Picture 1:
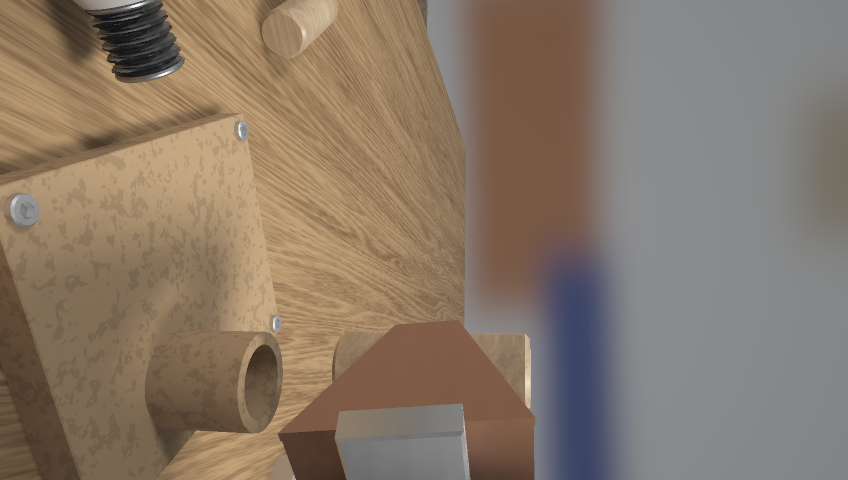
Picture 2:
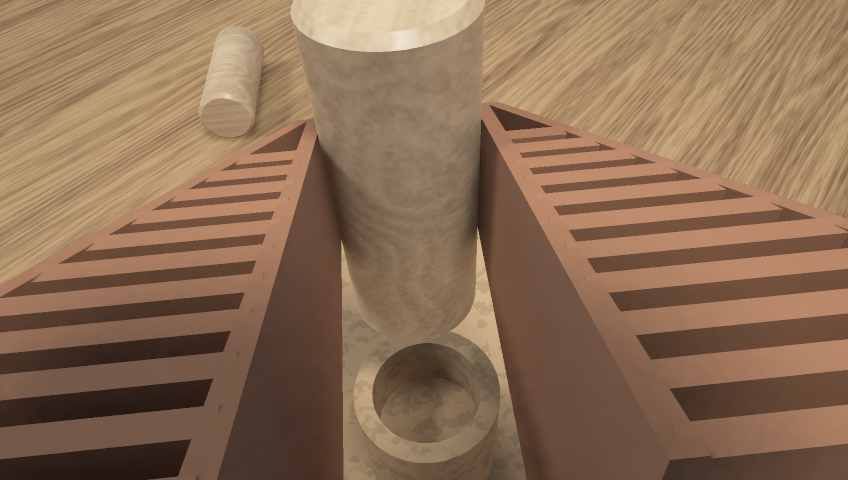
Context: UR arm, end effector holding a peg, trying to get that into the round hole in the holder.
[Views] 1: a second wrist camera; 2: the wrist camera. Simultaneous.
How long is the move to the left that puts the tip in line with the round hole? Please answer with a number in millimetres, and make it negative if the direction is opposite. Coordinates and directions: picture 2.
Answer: -0.5
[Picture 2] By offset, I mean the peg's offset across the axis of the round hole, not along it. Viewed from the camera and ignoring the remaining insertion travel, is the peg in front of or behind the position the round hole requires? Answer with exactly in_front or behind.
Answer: behind
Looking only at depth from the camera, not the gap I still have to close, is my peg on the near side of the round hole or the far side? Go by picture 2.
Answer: It's on the far side.
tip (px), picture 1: (342, 366)
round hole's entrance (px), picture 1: (262, 381)
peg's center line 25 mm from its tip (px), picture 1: (431, 369)
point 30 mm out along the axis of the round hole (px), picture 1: (367, 385)
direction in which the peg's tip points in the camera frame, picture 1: [-0.98, 0.01, 0.19]
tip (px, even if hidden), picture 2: (415, 293)
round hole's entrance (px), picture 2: (426, 389)
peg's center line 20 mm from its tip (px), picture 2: (407, 208)
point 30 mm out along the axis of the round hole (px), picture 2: (418, 292)
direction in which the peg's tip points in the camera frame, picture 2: [0.05, 0.67, 0.74]
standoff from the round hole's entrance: 21.5 mm
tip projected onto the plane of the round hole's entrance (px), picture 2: (421, 360)
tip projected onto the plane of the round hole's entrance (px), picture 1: (270, 364)
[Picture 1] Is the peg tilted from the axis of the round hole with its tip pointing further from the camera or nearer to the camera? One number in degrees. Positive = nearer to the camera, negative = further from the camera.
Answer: 0
